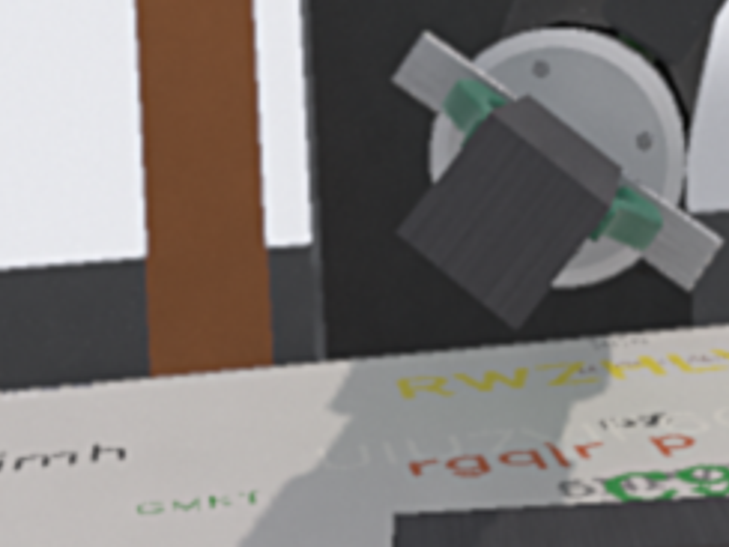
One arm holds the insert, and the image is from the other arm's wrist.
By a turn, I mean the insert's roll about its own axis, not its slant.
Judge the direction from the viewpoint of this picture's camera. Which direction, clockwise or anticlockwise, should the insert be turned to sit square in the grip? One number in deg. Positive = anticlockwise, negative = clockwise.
3
